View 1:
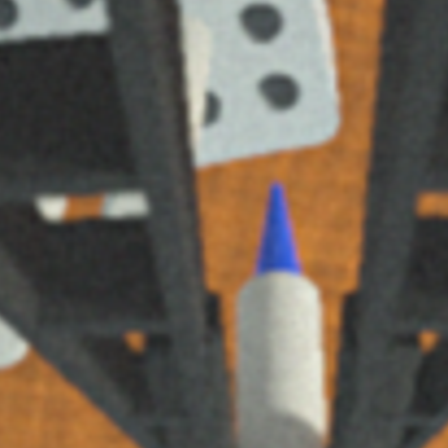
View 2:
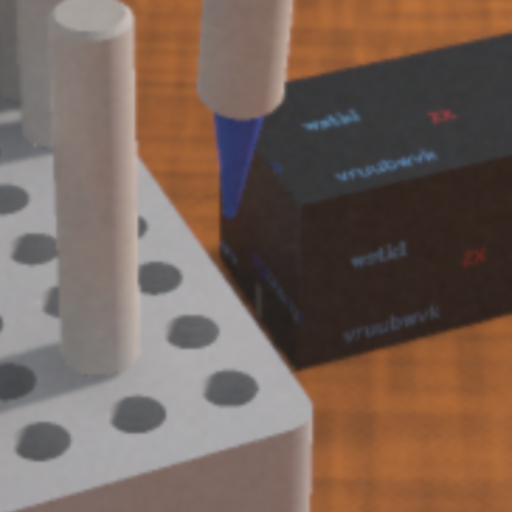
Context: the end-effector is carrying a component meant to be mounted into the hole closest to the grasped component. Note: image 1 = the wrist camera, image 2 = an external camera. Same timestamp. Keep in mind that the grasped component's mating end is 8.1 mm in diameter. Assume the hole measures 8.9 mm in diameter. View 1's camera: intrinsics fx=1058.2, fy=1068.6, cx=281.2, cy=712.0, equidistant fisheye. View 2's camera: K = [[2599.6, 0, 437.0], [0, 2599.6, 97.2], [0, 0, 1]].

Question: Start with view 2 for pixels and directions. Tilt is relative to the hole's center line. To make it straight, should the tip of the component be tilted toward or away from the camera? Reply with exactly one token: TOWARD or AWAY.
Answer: TOWARD
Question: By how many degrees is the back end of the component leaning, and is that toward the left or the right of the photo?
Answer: 3°, toward the right.
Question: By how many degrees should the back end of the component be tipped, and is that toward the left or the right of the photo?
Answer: 3°, toward the left.
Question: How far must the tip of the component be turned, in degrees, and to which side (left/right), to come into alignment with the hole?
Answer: 3 degrees, right
